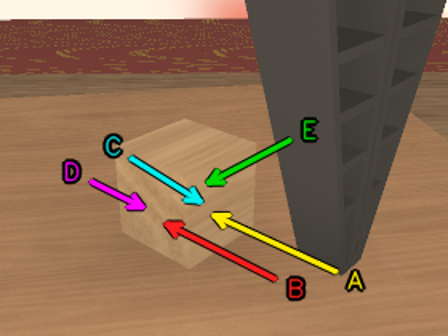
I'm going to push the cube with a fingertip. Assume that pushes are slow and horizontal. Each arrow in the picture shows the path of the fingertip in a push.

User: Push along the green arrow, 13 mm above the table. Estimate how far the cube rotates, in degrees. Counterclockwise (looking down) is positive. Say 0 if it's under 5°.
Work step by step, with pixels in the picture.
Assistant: The push goes from [289, 140] to [209, 182].
In the picture, it goes mostly left.
The center of mass is at [186, 188]. Projected to the push's height, it's at [187, 193].
The push's line passes through the center of mass.
Pushing left, through the center of mass, slides it with almost no turn.
Answer: 0
